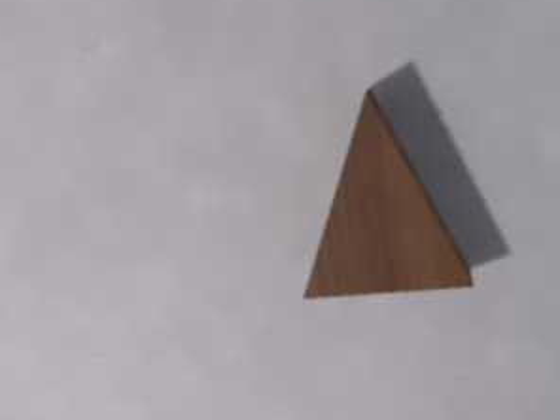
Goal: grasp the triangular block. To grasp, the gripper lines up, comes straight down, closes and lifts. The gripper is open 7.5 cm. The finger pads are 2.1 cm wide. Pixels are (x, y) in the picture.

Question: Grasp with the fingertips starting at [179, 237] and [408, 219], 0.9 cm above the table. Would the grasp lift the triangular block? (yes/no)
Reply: no
